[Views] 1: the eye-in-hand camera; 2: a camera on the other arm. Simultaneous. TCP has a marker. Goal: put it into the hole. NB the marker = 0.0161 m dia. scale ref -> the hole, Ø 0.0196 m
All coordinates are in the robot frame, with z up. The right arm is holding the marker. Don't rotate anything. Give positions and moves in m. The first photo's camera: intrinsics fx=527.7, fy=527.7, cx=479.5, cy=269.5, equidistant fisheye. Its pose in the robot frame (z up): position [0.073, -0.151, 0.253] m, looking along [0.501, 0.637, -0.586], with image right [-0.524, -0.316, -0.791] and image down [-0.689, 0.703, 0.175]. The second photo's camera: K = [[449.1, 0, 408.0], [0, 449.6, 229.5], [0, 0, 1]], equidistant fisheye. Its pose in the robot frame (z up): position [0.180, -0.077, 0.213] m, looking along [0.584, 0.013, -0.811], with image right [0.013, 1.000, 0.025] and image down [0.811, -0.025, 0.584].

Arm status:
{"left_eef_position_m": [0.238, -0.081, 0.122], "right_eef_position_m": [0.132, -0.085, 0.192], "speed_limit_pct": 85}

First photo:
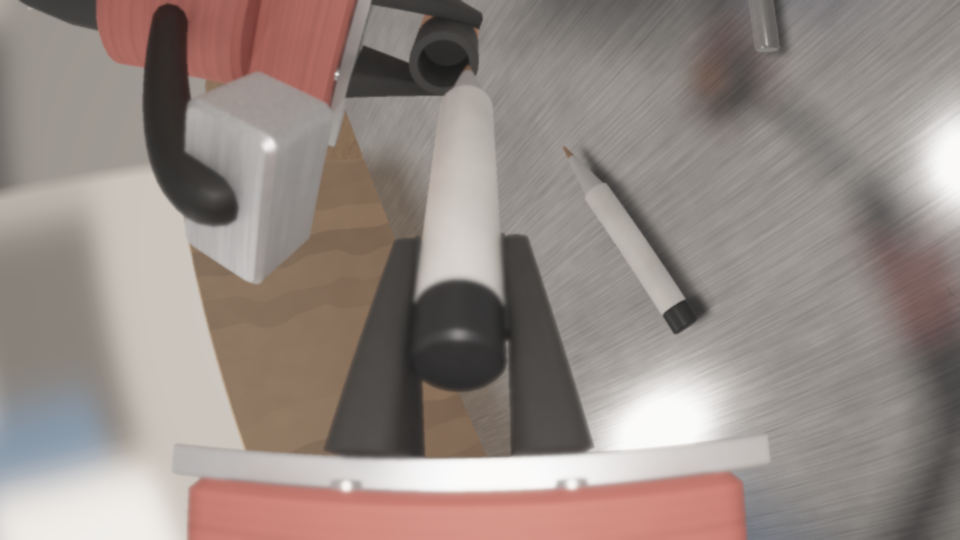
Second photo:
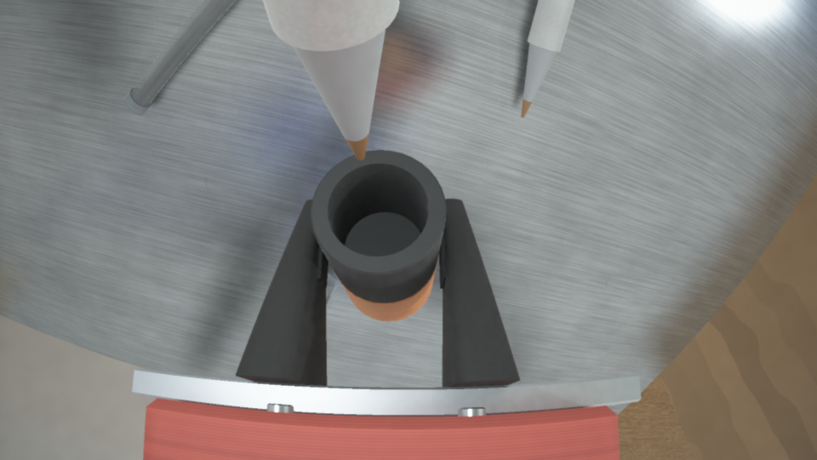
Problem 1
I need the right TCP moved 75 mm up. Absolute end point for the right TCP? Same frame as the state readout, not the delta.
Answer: [0.132, -0.085, 0.267]

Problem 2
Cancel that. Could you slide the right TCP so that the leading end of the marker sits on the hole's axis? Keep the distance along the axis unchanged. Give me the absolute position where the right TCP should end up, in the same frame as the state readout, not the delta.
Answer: [0.137, -0.082, 0.199]
